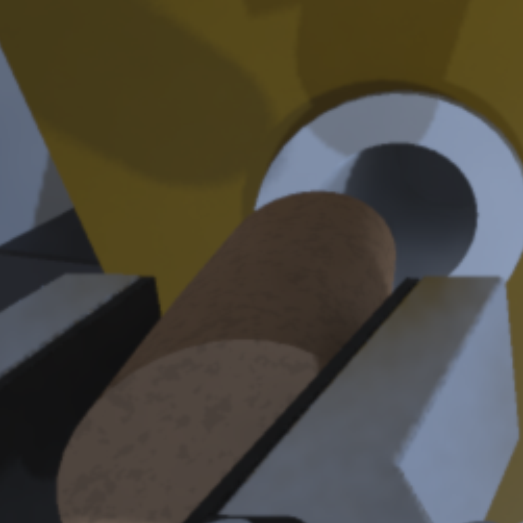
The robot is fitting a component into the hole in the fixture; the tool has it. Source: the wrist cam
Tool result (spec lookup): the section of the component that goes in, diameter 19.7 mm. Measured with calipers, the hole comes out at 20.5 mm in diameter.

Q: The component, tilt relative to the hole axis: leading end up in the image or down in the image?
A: Up
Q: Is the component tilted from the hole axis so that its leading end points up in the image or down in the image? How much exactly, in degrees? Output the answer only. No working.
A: 4° up
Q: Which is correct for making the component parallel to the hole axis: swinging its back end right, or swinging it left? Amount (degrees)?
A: 10° left
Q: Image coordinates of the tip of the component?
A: (309, 265)
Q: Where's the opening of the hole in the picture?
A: (394, 220)
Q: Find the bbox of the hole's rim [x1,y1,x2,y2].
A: [309, 142, 477, 297]
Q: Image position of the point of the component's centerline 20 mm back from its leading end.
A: (268, 359)
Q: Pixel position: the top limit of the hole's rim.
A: (393, 142)
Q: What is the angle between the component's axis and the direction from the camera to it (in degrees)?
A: 25
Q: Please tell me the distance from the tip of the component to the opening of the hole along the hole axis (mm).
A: 15.1
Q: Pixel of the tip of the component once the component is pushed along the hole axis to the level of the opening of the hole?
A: (356, 220)
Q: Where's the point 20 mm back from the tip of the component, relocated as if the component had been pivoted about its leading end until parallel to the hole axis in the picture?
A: (223, 348)
